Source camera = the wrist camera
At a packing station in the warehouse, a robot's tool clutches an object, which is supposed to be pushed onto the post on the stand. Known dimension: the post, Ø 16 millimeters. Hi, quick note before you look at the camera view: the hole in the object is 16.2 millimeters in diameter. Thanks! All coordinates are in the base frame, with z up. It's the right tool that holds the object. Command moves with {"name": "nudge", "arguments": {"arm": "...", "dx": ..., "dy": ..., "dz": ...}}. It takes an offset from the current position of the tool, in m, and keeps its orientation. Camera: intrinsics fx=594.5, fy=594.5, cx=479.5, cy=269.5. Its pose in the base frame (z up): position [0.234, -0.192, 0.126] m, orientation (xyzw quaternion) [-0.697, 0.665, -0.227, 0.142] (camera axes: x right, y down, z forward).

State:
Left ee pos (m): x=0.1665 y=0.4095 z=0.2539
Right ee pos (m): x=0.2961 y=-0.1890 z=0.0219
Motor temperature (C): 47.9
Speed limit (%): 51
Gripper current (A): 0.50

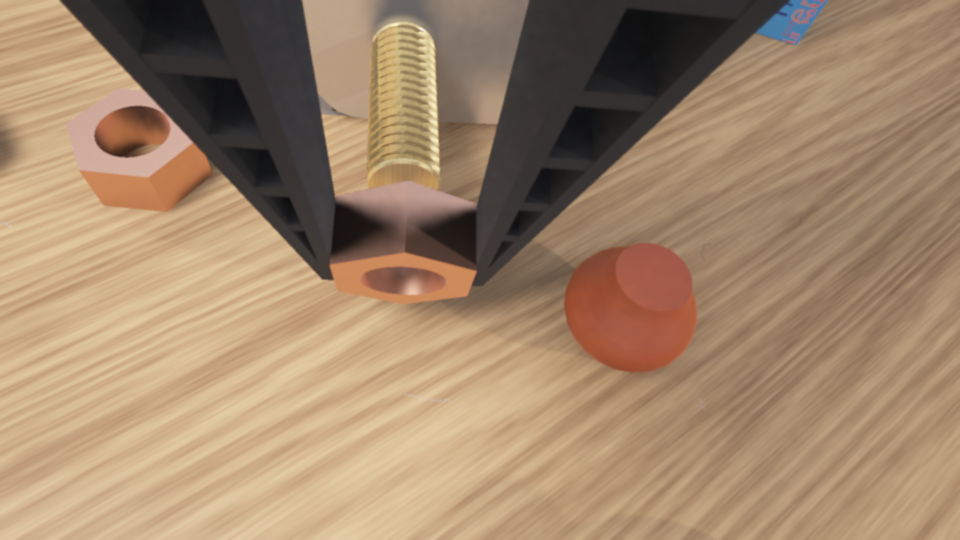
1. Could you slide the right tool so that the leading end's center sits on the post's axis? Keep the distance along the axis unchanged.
{"name": "nudge", "arguments": {"arm": "right", "dx": 0.0000, "dy": 0.0005, "dz": -0.0041}}
